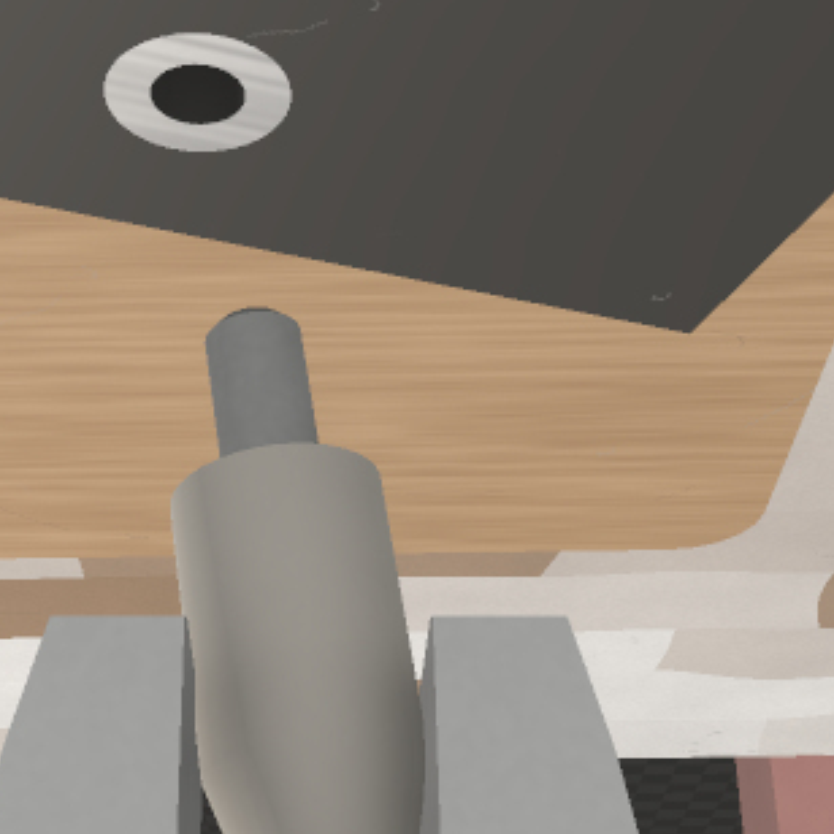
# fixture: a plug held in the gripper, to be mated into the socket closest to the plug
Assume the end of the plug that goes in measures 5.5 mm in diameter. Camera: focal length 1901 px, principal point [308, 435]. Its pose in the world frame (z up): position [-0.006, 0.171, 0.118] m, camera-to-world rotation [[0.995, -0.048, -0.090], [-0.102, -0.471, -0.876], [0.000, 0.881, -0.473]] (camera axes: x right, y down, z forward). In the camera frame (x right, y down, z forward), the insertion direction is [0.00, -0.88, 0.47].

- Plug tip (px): [251, 325]
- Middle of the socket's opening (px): [197, 94]
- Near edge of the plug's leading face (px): [252, 307]
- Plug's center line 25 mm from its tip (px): [311, 738]
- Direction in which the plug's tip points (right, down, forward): [-0.14, -0.87, 0.48]
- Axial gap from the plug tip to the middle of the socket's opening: 16 mm
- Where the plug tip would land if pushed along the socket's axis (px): [255, 98]
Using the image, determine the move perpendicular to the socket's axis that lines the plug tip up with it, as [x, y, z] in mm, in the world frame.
[-3.4, 0.7, 0.0]
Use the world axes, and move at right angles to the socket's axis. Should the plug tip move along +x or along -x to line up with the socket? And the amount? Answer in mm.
-x, 3 mm
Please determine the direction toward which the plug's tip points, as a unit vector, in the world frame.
[-0.14, 0.00, -0.99]
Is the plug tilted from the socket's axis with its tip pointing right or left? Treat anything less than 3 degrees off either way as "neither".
Left
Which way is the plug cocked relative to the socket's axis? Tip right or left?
Left
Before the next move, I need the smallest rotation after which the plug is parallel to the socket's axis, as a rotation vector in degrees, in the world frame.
[0, -8, 0]
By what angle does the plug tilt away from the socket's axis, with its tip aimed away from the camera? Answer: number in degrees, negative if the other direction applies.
1
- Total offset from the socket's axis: 4 mm
